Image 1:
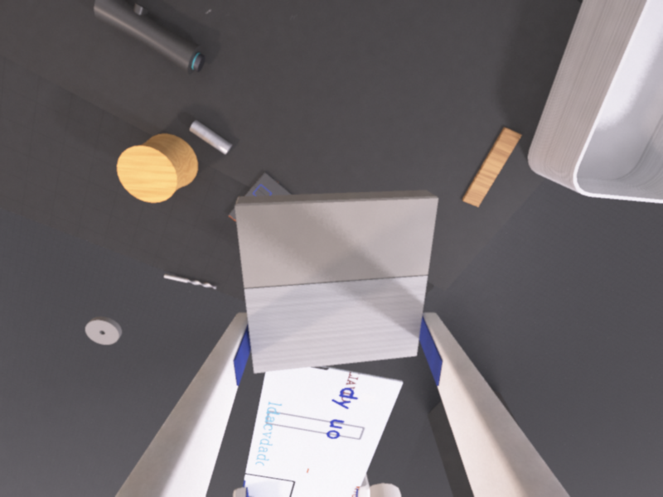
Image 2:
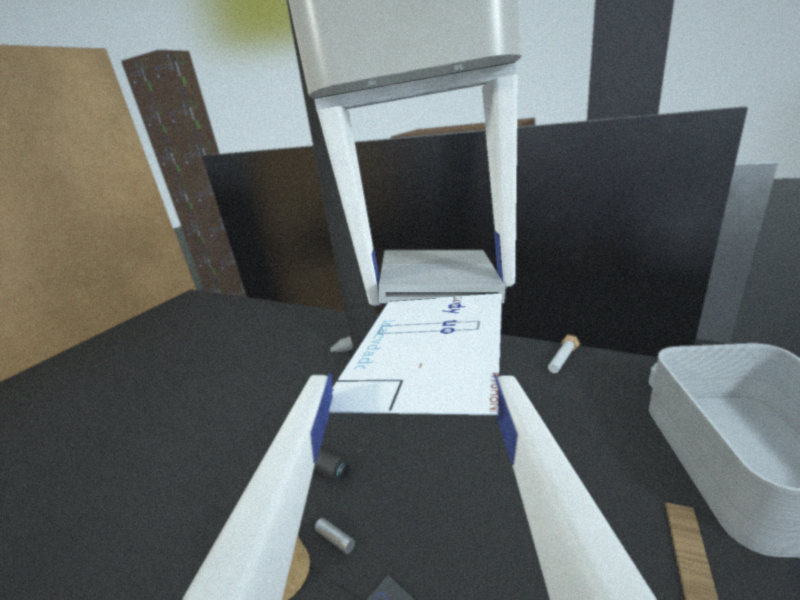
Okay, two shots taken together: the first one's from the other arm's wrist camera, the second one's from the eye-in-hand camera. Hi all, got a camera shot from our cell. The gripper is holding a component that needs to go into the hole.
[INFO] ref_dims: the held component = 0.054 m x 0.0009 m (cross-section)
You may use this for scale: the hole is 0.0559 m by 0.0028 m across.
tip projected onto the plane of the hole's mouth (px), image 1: (337, 357)

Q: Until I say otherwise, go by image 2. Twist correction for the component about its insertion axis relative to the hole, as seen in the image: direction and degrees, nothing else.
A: clockwise 9°

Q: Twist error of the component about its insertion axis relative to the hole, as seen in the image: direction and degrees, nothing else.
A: counterclockwise 9°
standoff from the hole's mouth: 6.0 mm
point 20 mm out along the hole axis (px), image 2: (445, 311)
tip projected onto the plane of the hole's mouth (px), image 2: (442, 293)
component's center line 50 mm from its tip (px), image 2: (424, 350)

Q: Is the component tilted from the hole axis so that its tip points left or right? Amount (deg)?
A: right, 13°

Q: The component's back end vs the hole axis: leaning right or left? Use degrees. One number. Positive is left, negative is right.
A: 13
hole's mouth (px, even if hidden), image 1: (336, 356)
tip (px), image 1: (336, 369)
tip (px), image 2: (443, 298)
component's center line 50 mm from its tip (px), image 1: (311, 453)

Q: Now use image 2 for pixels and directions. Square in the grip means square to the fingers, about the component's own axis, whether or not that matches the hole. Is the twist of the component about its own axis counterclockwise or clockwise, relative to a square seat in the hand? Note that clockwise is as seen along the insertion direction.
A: counterclockwise
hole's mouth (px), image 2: (441, 294)

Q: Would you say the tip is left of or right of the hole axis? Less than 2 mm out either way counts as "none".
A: none

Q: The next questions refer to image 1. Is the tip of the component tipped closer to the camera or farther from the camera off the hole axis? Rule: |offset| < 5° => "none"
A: none

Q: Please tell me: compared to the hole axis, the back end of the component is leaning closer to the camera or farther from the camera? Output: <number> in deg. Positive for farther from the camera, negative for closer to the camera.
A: -1
